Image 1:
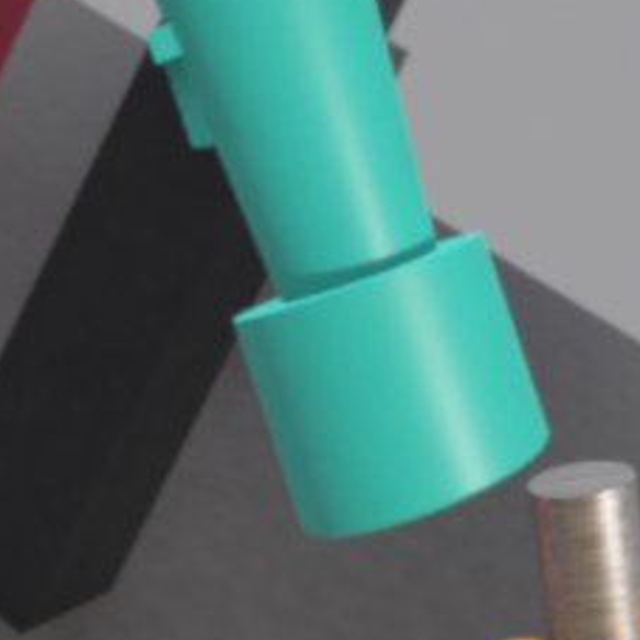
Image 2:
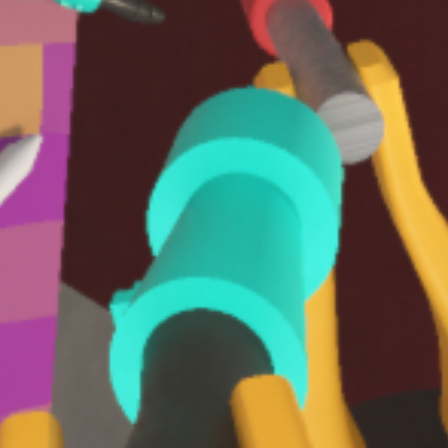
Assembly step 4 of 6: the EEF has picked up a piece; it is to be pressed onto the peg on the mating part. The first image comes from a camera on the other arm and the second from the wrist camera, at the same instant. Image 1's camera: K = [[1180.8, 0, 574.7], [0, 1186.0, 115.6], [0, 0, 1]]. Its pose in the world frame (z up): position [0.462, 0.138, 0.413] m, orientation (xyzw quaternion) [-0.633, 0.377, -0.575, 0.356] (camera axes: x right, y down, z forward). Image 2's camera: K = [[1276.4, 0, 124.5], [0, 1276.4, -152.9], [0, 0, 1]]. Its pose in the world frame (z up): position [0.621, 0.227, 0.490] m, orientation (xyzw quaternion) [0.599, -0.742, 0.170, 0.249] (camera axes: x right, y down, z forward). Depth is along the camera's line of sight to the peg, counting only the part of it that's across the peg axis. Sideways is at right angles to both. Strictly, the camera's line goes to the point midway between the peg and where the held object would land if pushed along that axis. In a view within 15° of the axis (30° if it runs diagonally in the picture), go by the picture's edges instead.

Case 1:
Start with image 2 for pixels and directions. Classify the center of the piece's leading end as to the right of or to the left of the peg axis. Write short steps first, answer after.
Leading end at (256, 168), peg at (348, 128)
Gap along the axis ≈ 2.1 mm
Pushed straight on, it lands at (254, 162)
Its miss has a component of 100.2 px to the left
Scale that way ≈ 8.12 px/mm
Offset = 100.2 / 8.12 = 12.3 mm
Answer: left

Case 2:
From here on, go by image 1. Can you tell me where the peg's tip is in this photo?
(581, 478)

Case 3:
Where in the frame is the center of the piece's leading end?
(428, 478)

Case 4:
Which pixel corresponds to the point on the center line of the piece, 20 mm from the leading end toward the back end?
(349, 242)

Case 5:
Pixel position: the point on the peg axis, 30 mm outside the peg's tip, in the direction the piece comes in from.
(534, 115)

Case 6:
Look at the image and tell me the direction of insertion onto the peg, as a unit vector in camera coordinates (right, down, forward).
[0.13, 0.99, 0.01]

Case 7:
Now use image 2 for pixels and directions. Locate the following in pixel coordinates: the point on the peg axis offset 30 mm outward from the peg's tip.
(401, 228)

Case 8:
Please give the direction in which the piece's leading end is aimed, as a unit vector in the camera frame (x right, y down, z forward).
[0.19, -0.14, 0.97]

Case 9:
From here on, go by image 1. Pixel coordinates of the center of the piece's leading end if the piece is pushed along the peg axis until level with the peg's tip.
(431, 504)

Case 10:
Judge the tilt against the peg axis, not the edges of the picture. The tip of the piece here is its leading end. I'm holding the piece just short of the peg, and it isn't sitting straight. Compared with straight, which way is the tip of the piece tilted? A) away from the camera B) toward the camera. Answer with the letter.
B

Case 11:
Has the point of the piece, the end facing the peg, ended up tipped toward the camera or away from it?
Toward the camera
